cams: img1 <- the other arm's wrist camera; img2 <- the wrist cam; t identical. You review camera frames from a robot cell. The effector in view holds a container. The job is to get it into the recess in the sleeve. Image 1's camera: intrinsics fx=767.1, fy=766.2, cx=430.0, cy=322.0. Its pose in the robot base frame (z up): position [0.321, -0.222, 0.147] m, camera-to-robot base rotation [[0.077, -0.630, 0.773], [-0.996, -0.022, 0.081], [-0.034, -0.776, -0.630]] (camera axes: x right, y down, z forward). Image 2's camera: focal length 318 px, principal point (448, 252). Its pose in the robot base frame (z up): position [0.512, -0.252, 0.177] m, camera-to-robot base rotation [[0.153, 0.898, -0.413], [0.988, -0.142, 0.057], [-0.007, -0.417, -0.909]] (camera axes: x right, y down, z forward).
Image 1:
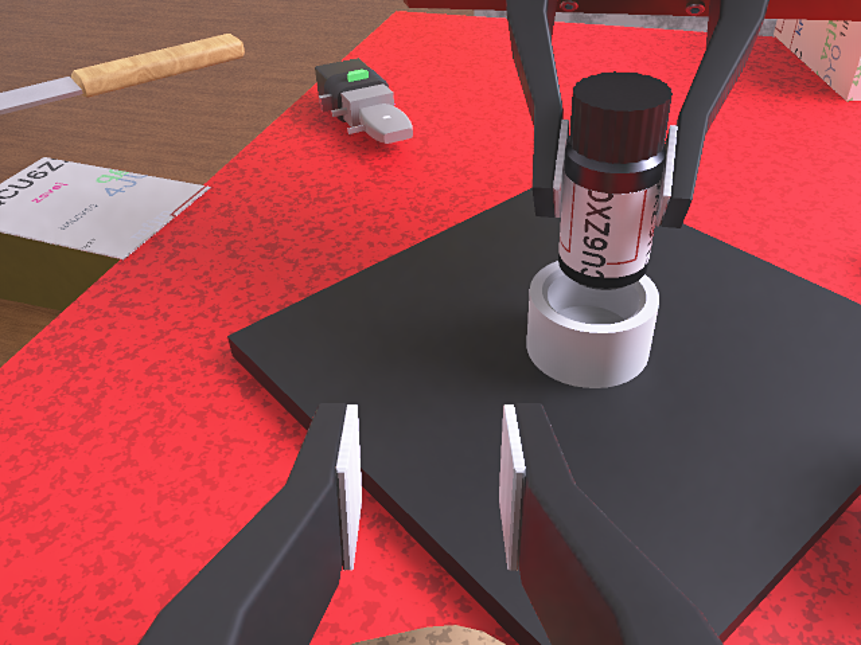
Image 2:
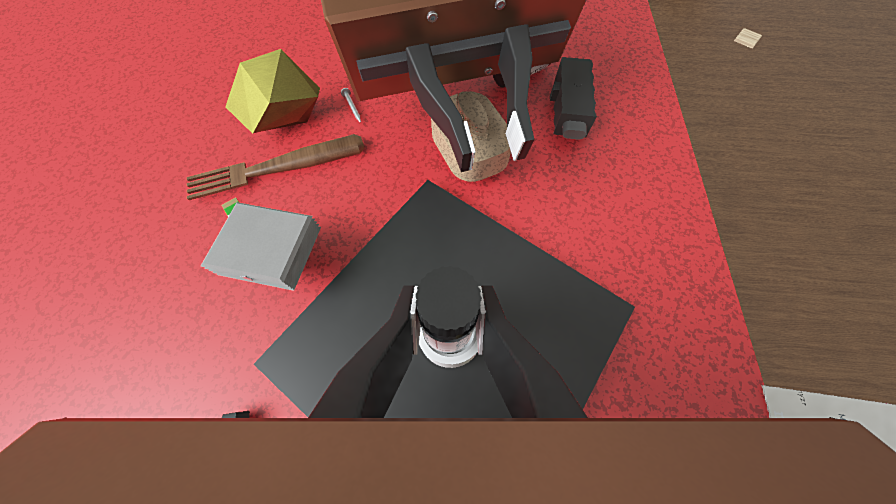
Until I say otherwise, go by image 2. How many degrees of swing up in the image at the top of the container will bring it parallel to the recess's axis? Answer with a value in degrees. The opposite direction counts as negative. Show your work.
Bottom at (447, 328)
30 mm back along its center line: (448, 310)
If it were straight, that would be at (447, 312)
The difference has a component of 1.1 px up in the image
At about 2.7 px/mm, that's 1.1 / 2.7 = 0.4 mm
Its top leans asin(0.4 / 30) = 1° that way, so its bottom points down in the image
=> -1
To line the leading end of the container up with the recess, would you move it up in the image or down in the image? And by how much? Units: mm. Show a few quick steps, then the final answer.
Bottom at (447, 328), recess at (450, 327)
Gap along the axis ≈ 6.5 mm
Pushed straight in, it lands at (447, 331)
Its miss has a component of 3.6 px down in the image
Scale that way ≈ 2.14 px/mm
Offset = 3.6 / 2.14 = 1.7 mm
=> up, 1.7 mm
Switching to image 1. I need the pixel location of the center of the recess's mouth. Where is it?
(593, 292)
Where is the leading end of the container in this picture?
(601, 268)
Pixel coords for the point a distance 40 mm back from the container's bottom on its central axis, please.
(618, 121)
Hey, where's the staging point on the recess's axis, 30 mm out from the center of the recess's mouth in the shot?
(606, 189)
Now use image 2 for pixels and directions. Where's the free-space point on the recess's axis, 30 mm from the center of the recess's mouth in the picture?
(450, 311)
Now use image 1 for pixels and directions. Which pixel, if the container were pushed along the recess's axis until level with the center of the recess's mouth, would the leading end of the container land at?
(599, 289)
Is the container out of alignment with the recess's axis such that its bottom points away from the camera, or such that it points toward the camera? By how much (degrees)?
away, 1 deg
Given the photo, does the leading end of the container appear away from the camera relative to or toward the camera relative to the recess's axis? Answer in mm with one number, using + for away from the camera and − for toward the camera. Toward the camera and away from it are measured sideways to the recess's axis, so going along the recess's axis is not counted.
+1.7
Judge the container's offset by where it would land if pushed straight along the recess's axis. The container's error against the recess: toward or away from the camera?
Away
